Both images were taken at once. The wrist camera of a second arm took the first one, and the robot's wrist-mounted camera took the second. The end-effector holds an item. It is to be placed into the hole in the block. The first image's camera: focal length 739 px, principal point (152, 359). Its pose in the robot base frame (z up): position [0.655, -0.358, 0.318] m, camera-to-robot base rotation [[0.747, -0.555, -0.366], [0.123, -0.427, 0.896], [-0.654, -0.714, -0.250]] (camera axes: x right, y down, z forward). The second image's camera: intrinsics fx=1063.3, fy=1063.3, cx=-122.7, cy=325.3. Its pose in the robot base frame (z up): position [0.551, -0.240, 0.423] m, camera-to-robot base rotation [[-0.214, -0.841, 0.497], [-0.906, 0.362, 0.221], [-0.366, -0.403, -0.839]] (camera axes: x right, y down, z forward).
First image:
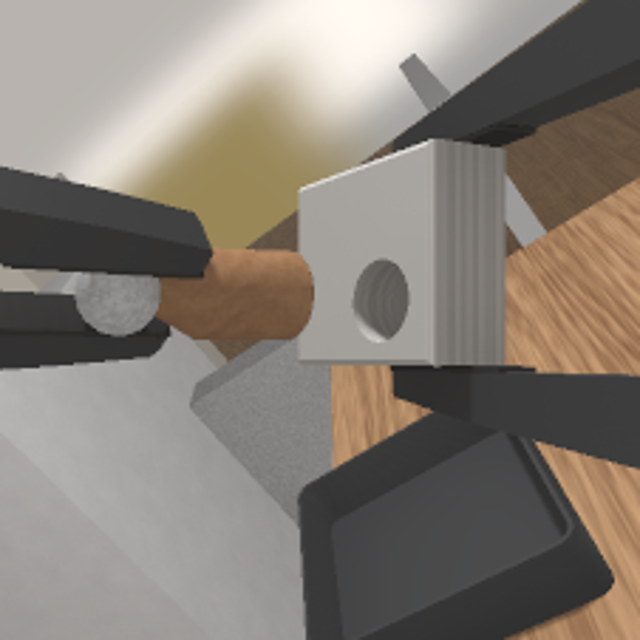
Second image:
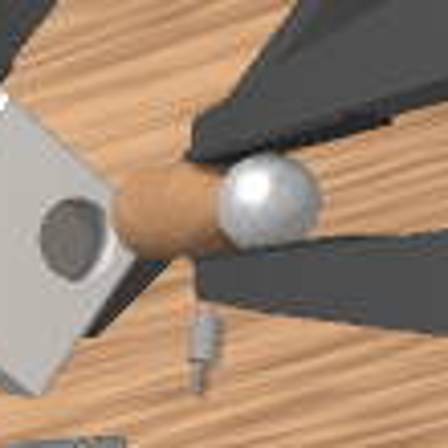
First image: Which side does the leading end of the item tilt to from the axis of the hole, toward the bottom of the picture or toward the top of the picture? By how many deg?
up, 1.1 deg

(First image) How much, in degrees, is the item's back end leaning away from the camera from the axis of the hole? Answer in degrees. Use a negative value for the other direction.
2.9

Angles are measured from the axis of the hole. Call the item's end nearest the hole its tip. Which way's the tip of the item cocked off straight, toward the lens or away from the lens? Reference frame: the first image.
Toward

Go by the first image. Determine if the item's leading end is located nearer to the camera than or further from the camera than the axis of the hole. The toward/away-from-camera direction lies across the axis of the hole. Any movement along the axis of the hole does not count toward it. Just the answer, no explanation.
nearer

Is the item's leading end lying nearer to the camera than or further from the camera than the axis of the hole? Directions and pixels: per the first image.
nearer
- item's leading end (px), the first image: (291, 295)
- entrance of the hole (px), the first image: (379, 300)
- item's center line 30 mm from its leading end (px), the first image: (105, 292)
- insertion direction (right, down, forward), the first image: [0.92, 0.00, 0.39]
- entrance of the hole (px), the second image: (77, 239)
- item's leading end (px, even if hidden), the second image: (151, 213)
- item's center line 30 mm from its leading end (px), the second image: (277, 202)
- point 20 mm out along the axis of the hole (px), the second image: (140, 229)
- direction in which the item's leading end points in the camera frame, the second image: [-0.26, -0.06, 0.96]
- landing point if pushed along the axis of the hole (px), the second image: (88, 224)
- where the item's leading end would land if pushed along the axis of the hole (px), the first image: (392, 299)

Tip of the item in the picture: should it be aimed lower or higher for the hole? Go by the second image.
lower
